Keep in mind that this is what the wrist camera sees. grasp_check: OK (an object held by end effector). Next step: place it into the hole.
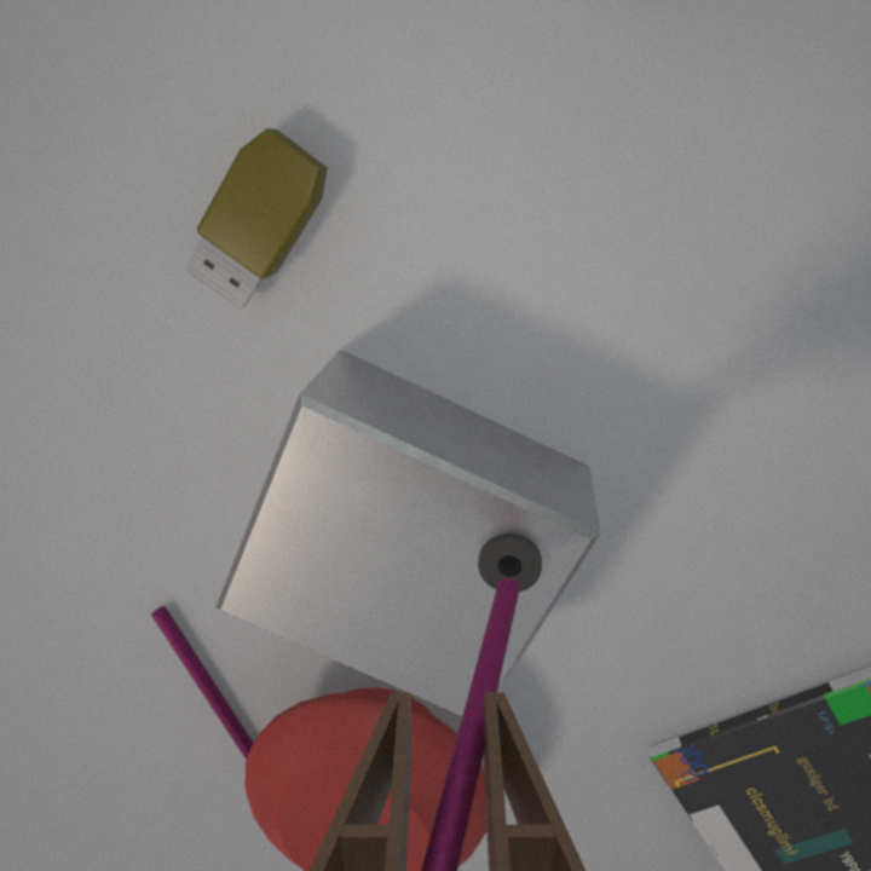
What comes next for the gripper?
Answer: Swing the object's rear end 7 deg right and 5 deg to the near side, pivoting on its tip. Shift the object 0.8 mm to the far side. Then push it straight in.
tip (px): [508, 587]
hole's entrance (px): [509, 566]
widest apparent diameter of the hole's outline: 25 px
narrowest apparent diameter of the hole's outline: 21 px
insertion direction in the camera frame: [0.11, -0.37, 0.92]
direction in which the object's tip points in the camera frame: [0.23, -0.44, 0.87]
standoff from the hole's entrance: 8.0 mm
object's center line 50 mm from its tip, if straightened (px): [494, 835]
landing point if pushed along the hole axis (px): [510, 562]
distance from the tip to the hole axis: 0.8 mm
